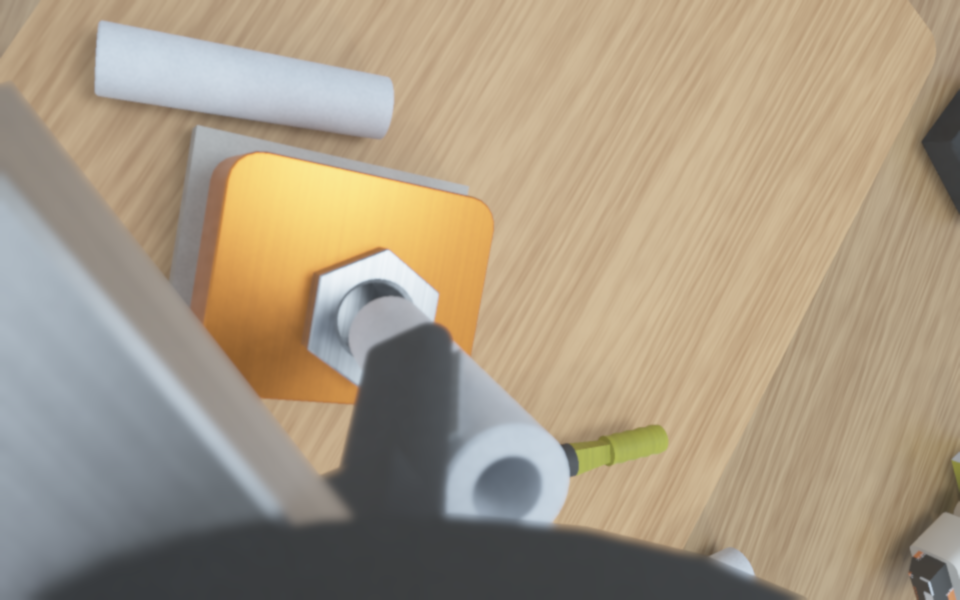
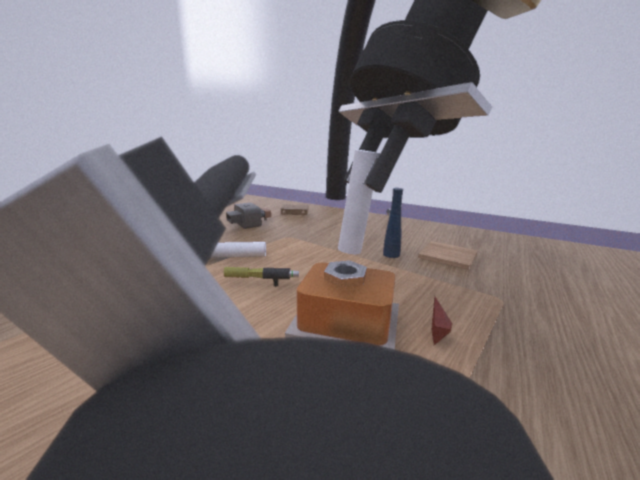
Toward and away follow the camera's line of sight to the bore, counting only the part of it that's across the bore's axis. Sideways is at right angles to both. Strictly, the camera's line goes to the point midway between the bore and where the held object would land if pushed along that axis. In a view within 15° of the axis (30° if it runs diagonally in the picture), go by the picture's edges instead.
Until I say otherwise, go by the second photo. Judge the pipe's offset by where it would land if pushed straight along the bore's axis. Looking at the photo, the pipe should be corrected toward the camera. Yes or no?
Yes

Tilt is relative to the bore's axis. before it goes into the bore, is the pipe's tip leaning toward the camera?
yes

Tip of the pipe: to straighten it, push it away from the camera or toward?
Away

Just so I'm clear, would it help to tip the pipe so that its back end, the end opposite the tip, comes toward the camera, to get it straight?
Yes

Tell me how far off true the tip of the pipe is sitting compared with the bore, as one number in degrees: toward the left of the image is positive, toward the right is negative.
7°

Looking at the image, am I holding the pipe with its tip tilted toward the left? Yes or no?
Yes

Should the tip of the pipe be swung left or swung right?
It should be swung right.

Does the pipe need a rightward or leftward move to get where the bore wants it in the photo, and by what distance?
Leftward, 1.9 mm

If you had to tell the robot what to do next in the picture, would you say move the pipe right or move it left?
I'd say move it left.

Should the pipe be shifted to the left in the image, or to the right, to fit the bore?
It should be shifted to the left.
